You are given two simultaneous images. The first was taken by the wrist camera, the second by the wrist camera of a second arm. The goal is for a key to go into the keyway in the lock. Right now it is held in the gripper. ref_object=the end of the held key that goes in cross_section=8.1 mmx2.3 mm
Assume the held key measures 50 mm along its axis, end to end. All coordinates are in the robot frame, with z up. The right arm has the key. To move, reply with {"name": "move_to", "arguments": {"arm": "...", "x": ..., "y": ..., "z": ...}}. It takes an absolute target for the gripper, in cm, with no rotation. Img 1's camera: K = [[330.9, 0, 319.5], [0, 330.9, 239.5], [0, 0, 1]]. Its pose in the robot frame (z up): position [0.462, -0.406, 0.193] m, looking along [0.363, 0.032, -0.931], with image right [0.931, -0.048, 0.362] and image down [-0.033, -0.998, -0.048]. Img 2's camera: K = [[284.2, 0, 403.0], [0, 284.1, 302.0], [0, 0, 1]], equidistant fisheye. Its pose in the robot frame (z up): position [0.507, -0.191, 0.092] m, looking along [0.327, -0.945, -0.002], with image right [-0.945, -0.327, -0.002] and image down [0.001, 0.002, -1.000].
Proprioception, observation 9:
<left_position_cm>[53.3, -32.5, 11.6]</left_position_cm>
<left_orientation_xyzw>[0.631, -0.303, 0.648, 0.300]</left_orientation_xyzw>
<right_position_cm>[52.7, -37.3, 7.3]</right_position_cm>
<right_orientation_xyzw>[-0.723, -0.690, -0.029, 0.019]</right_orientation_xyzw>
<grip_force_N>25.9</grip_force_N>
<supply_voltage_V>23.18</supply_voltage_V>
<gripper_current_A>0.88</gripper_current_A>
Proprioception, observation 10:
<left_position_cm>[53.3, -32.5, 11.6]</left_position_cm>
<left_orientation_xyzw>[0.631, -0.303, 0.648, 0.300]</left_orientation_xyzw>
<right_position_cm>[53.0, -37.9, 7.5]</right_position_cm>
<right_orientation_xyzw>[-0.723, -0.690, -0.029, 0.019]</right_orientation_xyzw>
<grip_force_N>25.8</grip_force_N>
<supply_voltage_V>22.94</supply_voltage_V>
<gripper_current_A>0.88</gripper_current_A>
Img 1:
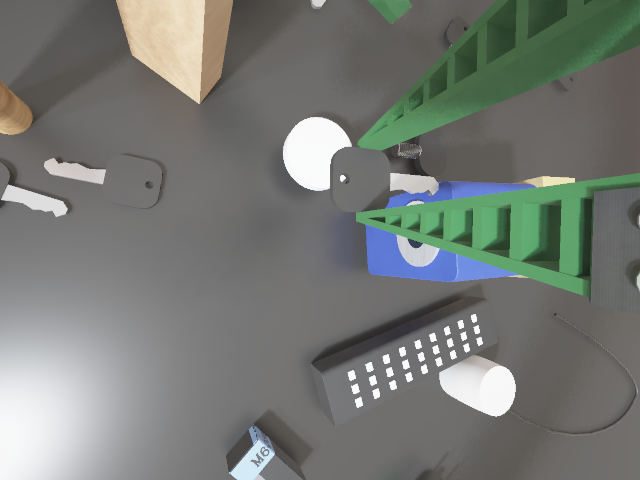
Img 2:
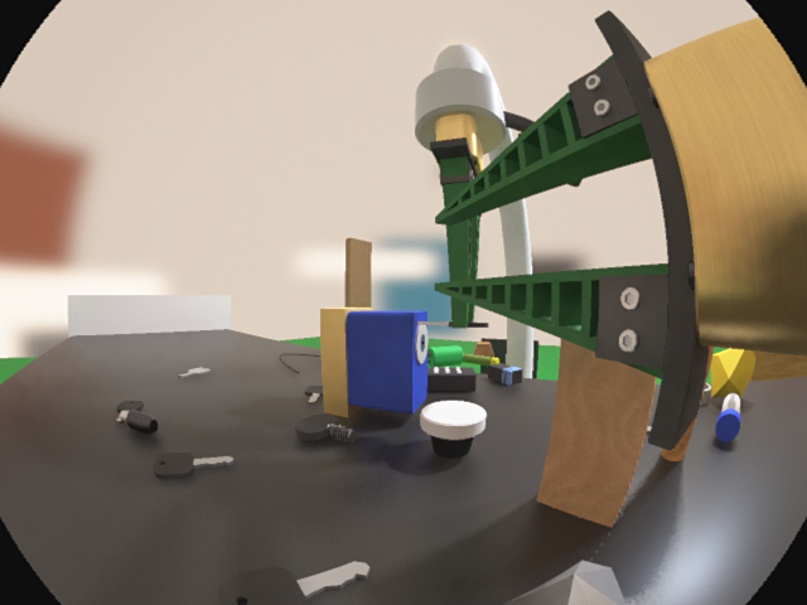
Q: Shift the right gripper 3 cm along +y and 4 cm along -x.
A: {"name": "move_to", "arguments": {"arm": "right", "x": 49.0, "y": -34.9, "z": 7.5}}
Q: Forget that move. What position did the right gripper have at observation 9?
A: [52.7, -37.3, 7.3]
